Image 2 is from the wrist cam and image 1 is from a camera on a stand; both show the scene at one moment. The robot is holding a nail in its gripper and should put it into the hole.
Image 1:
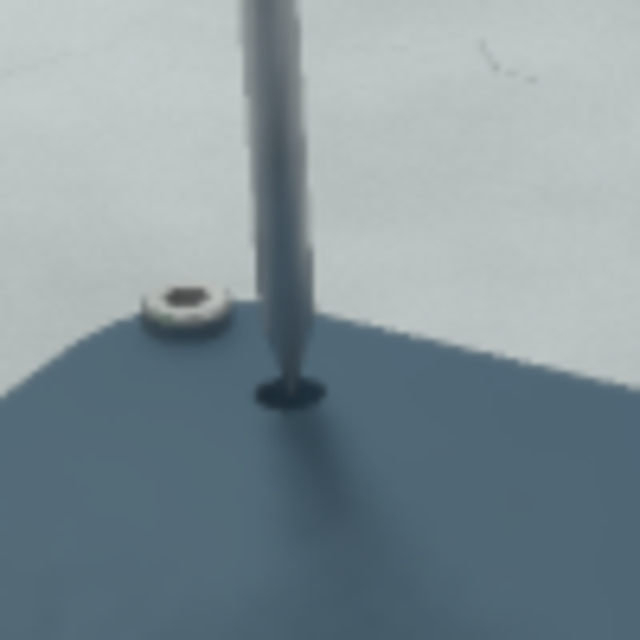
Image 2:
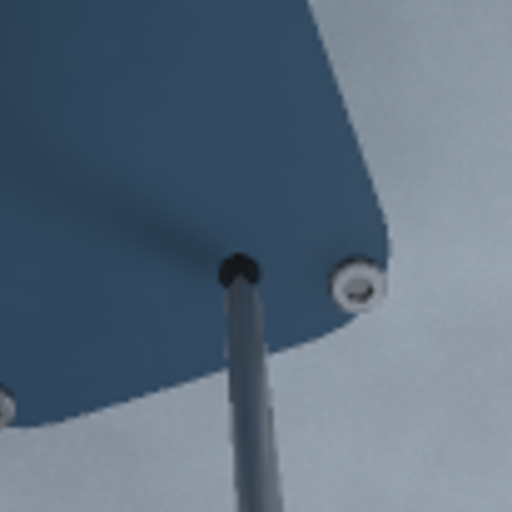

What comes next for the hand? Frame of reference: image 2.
It's lined up and straight, so guide it straight in.
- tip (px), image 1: [291, 390]
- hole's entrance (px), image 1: [289, 394]
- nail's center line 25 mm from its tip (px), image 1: [271, 53]
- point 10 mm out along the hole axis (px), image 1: [282, 262]
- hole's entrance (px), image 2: [239, 273]
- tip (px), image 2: [239, 276]
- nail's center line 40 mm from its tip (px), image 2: [256, 471]
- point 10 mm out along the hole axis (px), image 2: [243, 313]
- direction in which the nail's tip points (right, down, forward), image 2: [-0.03, -0.23, 0.97]
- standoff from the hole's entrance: 0.2 mm
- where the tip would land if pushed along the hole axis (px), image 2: [239, 275]
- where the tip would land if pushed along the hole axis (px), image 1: [291, 392]
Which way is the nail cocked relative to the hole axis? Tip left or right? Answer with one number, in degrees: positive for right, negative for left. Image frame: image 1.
0
